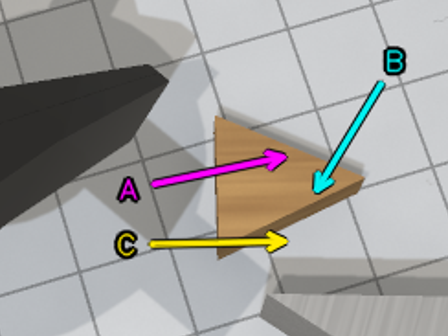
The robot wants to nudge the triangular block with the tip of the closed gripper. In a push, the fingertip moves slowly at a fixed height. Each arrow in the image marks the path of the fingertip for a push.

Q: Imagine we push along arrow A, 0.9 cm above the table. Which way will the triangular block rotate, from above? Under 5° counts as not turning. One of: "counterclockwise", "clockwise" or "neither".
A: clockwise
